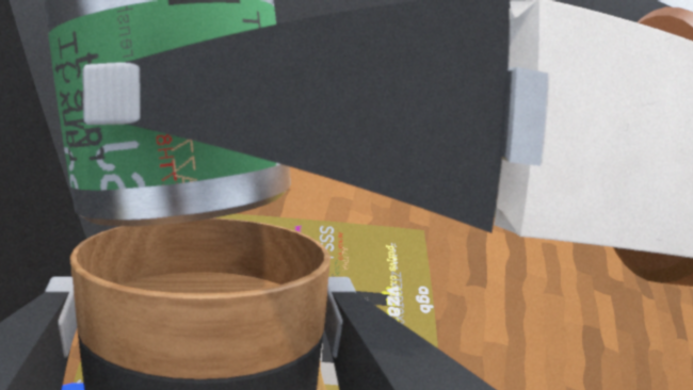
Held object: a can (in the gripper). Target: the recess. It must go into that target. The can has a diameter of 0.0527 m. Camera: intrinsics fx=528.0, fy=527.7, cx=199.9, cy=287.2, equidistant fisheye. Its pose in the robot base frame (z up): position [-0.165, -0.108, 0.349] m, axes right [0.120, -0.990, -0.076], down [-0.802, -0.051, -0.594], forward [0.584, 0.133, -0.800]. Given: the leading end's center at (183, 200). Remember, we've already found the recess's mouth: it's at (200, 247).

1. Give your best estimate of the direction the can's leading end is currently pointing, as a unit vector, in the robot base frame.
[-0.53, -0.11, -0.84]

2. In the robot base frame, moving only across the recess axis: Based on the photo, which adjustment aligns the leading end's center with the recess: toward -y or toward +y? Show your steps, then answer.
Move to the right ≈ 4.2 mm, along [0.13, -0.99, -0.09]
Move away from the viewer ≈ -1.3 mm, along [0.83, 0.16, -0.53]
y: 4.2 × -0.99 + -1.3 × 0.16 = -4.4 mm
Final answer: -y

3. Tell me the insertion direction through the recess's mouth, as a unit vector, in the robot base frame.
[-0.54, 0.00, -0.84]

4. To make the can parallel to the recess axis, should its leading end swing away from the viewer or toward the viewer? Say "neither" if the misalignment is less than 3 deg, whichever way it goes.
neither

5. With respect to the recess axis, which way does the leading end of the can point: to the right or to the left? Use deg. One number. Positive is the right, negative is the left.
6

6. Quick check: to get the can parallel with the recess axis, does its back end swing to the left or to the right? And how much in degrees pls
right, 6 deg

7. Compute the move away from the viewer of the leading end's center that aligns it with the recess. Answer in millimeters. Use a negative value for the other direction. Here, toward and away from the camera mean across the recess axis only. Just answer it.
-1.3

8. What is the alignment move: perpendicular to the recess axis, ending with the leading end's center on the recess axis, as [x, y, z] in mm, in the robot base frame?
[-0.5, -4.3, 0.3]

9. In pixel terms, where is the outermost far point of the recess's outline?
(198, 218)

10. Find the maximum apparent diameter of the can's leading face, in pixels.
200 px

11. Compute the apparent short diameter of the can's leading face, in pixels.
37 px

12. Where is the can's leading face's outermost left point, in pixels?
(86, 212)

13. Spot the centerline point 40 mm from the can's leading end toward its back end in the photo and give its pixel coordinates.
(163, 36)

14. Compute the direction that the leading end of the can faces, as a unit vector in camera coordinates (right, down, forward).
[0.11, 0.93, 0.34]

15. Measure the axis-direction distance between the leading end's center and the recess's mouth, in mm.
11.8 mm

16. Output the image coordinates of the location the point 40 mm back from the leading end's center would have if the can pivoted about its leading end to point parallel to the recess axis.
(182, 35)

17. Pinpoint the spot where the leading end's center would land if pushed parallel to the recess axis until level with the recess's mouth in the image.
(183, 246)

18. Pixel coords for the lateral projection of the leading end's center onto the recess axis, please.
(200, 201)
